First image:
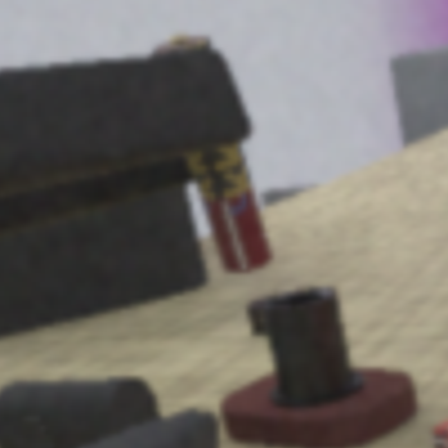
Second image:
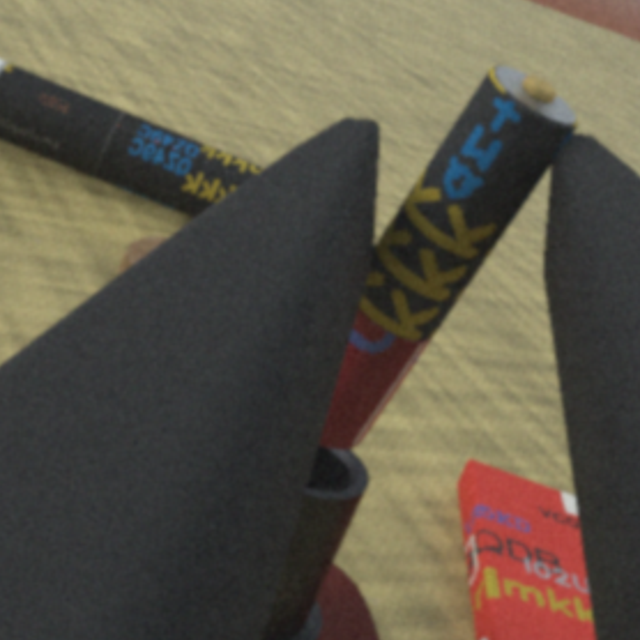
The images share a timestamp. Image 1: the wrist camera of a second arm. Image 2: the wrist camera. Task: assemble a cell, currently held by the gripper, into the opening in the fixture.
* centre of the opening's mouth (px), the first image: [298, 297]
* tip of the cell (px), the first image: [248, 263]
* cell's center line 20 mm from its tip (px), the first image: [219, 169]
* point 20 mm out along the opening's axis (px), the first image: [279, 202]
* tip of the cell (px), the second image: [320, 416]
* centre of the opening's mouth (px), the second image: [305, 456]
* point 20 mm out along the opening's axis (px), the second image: [371, 306]
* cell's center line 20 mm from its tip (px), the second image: [413, 277]
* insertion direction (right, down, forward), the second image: [-0.40, 0.90, 0.15]
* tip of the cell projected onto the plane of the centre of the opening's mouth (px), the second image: [287, 490]
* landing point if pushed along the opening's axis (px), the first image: [258, 308]

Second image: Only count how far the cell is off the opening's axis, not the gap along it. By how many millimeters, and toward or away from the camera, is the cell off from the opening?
9.0 mm toward the camera.

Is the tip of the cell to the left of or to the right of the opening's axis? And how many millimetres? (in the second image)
0.3 mm left

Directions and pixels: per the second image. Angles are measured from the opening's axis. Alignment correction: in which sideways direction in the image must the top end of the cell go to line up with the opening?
Left

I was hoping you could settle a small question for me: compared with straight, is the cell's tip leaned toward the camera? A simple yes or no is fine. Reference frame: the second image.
No

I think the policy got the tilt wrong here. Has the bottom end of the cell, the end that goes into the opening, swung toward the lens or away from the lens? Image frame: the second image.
away

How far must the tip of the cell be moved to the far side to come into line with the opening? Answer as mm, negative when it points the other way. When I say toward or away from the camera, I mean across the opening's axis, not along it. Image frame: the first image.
3.2

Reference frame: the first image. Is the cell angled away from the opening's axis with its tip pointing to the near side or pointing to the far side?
far side

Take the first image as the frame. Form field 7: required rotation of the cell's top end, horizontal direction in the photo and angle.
Right, 4°

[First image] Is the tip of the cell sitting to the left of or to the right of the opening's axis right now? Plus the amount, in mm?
8.4 mm left

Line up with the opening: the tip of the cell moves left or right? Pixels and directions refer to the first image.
right
